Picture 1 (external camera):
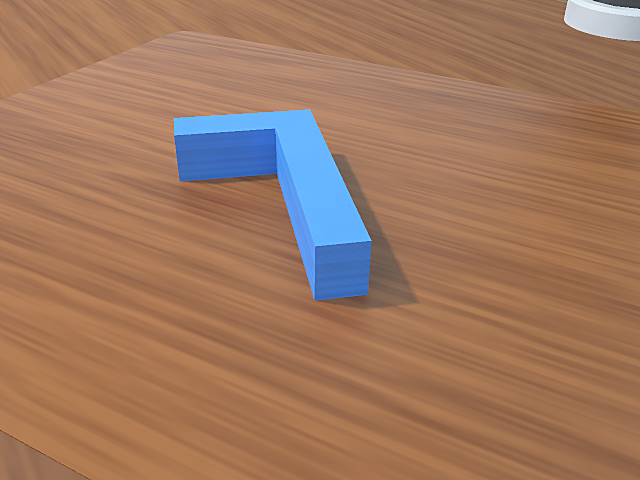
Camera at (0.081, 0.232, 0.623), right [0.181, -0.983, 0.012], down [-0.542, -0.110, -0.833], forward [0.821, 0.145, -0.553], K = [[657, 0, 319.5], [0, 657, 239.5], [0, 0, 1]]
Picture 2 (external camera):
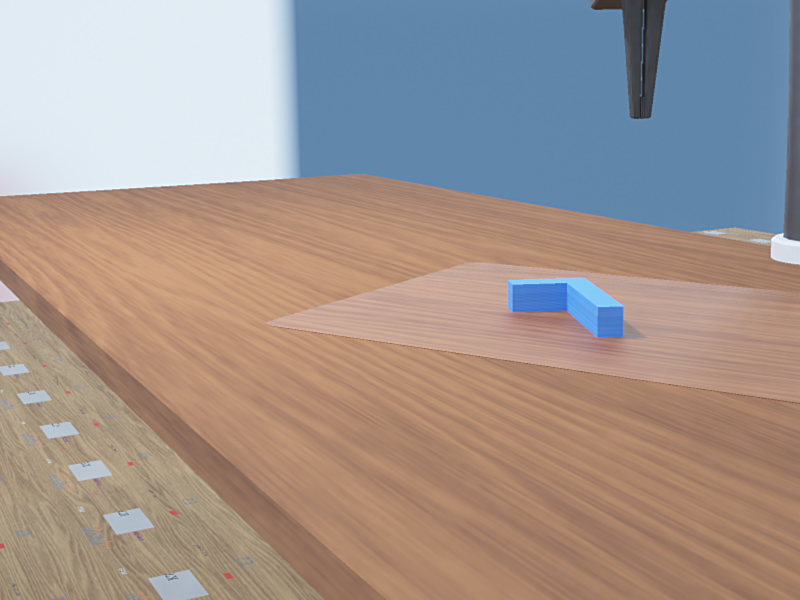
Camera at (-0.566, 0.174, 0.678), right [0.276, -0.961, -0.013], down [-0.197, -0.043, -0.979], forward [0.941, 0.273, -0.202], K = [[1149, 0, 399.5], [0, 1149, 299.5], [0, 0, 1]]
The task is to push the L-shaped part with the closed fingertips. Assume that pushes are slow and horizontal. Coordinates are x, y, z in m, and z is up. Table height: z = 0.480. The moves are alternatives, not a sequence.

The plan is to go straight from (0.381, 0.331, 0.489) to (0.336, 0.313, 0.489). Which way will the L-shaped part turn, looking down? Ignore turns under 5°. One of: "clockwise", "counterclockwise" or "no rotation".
counterclockwise

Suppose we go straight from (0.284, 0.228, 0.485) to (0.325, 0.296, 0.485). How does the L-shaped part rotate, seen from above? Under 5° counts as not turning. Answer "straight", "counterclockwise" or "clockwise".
clockwise

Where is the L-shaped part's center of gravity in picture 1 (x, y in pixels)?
(285, 176)

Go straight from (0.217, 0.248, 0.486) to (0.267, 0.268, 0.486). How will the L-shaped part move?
It slides along with almost no turn.

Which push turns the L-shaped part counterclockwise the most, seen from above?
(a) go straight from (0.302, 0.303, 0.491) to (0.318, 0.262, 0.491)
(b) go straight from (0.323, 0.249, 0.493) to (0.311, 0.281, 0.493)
(a)

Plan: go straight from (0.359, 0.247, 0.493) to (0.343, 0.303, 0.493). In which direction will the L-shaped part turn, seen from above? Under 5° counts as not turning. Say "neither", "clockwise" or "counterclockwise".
counterclockwise

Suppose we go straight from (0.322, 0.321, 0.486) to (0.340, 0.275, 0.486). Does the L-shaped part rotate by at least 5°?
Yes.

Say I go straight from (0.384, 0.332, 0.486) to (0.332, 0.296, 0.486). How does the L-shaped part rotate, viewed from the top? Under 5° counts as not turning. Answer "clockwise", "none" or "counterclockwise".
none

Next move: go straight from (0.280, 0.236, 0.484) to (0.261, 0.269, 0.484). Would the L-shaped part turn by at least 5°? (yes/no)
yes

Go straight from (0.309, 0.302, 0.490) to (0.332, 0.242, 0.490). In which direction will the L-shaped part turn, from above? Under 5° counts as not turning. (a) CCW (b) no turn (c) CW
a
